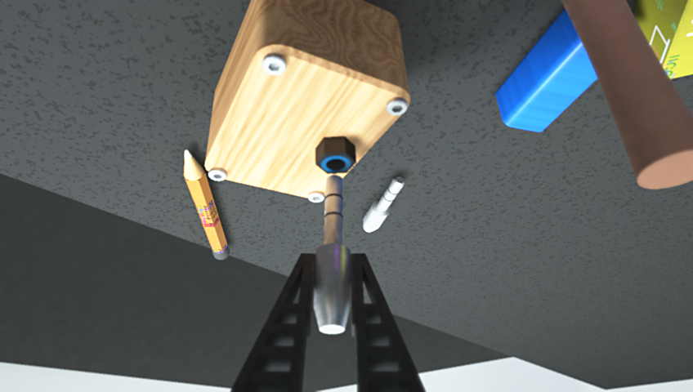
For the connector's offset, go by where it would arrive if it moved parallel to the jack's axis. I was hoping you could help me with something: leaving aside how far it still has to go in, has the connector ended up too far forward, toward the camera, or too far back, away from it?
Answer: back

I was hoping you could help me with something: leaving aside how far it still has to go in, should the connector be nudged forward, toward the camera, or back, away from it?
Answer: forward

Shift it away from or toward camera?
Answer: Toward

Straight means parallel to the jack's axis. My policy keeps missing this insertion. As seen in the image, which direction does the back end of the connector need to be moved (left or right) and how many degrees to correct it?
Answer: Right, 2 degrees

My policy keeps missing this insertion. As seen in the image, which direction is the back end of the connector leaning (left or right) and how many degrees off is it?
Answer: Left, 2 degrees

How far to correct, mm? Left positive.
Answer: -0.7 mm

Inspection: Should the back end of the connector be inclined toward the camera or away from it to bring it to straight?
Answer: The back end should be inclined 5° away from the camera.
